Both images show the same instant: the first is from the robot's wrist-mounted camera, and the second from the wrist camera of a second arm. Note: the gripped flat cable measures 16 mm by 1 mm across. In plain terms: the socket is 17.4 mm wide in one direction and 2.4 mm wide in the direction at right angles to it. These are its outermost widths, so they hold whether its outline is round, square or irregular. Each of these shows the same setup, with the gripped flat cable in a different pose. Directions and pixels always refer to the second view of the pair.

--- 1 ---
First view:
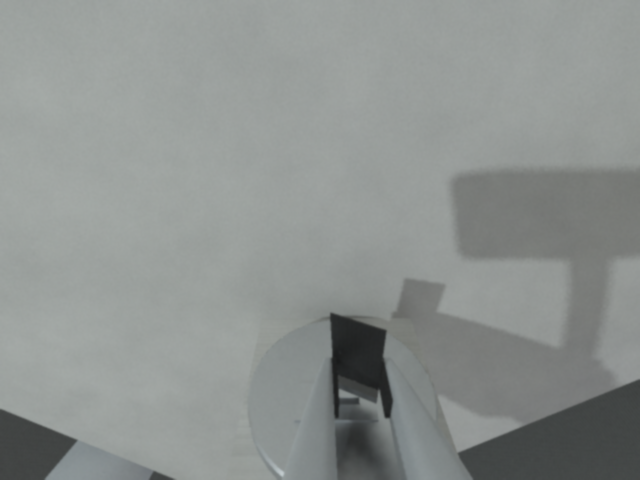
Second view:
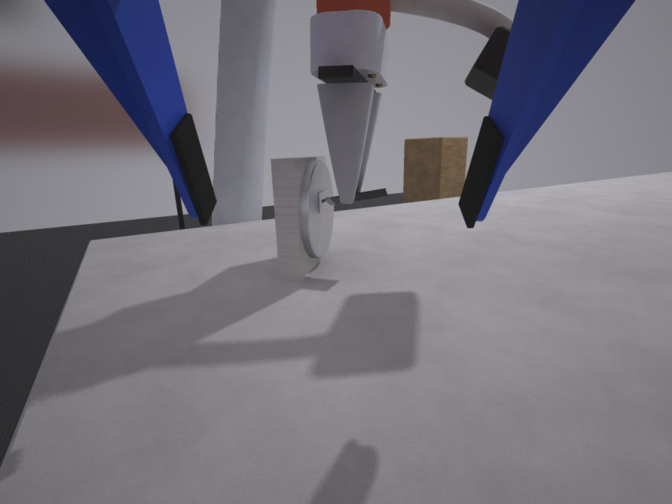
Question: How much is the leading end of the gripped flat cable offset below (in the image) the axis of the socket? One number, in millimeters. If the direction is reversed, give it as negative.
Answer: 1.2
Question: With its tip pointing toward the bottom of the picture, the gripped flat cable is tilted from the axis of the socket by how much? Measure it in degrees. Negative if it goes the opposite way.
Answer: 9
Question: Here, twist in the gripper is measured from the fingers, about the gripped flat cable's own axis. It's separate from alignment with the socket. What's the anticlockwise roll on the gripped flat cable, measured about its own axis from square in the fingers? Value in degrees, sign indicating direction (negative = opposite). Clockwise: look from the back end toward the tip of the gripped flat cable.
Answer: -24

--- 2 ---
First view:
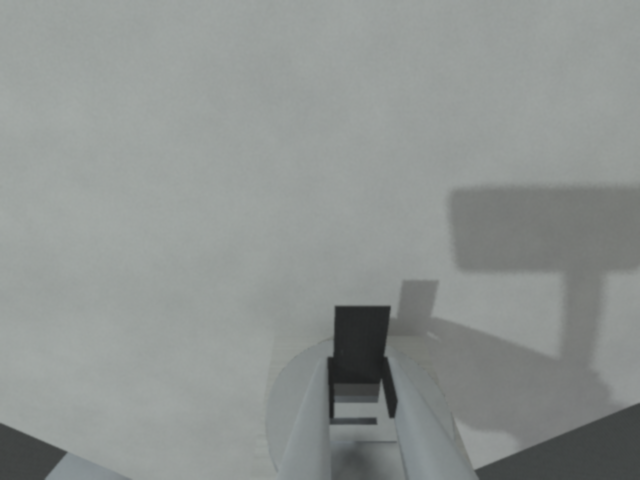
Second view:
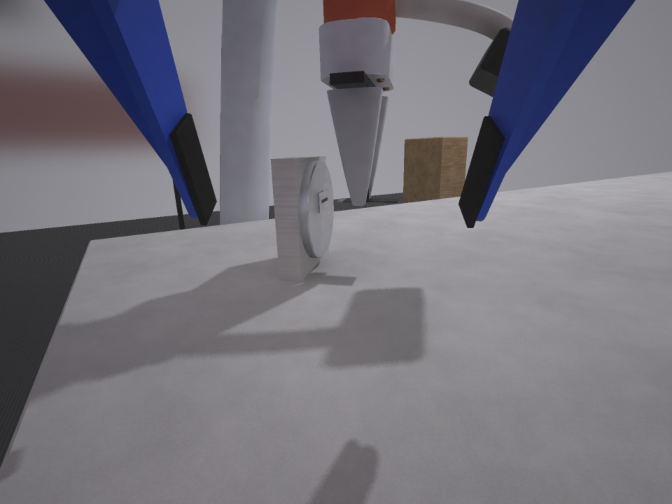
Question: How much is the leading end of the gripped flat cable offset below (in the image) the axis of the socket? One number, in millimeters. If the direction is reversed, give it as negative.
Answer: -0.1
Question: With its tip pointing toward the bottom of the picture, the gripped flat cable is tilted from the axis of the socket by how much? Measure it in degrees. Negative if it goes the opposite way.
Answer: 0
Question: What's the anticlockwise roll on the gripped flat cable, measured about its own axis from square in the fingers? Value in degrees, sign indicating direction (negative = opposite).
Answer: 0
